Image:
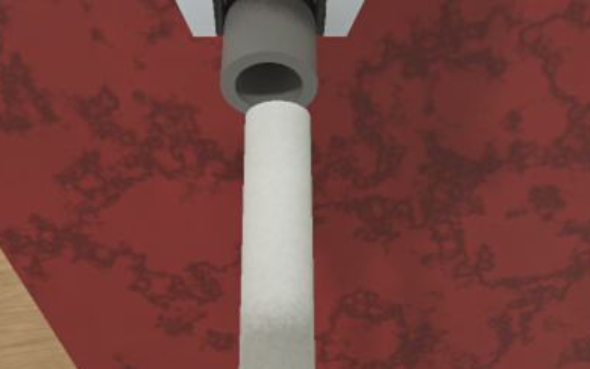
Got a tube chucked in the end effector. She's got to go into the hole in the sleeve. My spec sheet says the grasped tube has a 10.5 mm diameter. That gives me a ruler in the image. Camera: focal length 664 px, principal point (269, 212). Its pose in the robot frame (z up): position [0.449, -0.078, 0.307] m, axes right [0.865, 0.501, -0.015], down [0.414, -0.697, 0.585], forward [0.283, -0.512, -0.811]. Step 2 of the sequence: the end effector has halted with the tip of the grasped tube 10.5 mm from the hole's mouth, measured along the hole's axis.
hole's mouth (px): (268, 86)
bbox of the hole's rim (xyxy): [234, 62, 303, 109]
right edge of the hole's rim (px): (303, 87)
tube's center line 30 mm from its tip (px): (277, 297)
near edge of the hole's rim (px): (268, 62)
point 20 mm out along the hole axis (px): (267, 180)
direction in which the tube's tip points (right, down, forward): [0.01, -0.92, 0.39]
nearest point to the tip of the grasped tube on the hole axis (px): (268, 133)
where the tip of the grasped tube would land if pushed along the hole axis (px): (278, 70)
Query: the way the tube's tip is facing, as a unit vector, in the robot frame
[-0.26, 0.45, -0.85]
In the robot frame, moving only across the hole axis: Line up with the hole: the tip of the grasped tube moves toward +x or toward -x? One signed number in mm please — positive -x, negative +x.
-0.5
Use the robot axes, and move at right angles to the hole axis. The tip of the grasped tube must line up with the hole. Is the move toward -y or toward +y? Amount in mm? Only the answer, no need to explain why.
-y, 4.0 mm
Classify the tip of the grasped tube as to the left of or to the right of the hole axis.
right
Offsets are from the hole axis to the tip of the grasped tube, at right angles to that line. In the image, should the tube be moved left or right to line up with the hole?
Left
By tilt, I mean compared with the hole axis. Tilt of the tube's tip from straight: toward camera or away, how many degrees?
Toward, 9°
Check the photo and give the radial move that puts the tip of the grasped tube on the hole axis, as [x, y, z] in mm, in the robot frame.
[0.5, -4.0, -1.5]
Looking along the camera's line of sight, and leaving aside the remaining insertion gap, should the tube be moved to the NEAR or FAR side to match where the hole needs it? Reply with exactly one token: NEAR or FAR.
FAR
